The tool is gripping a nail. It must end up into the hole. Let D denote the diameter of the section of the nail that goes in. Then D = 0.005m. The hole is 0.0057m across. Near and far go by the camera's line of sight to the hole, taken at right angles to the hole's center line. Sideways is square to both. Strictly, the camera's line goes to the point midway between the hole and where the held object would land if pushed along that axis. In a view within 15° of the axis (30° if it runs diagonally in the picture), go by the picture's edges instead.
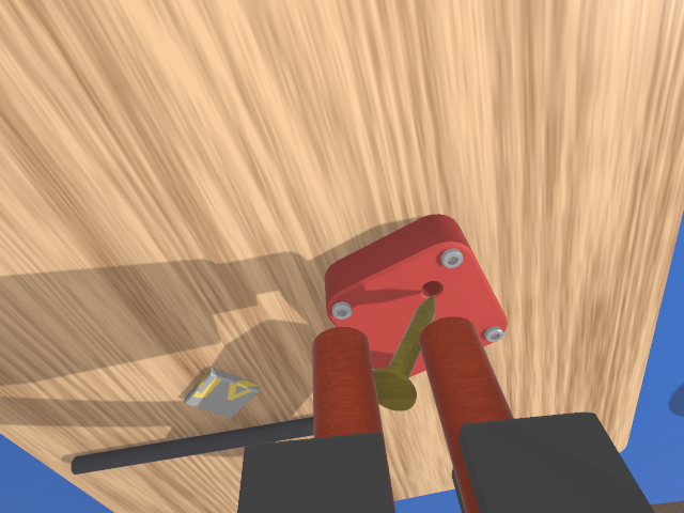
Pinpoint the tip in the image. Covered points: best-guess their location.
[433, 295]

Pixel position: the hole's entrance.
[431, 290]

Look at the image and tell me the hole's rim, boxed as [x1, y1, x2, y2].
[421, 282, 441, 297]

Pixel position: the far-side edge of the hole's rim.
[434, 296]

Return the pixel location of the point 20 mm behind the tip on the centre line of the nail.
[412, 342]

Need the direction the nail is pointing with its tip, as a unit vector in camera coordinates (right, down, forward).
[0.41, -0.48, 0.78]

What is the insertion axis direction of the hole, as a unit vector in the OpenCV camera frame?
[-0.07, -0.60, 0.80]

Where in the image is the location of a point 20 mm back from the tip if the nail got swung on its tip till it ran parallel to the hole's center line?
[453, 352]

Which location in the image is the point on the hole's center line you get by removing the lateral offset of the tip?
[433, 295]

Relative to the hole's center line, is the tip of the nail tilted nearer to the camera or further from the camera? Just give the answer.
further

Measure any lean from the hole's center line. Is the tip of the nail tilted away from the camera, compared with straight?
Yes

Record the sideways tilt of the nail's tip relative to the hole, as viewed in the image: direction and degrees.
Right, 25°

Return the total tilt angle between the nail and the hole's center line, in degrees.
29
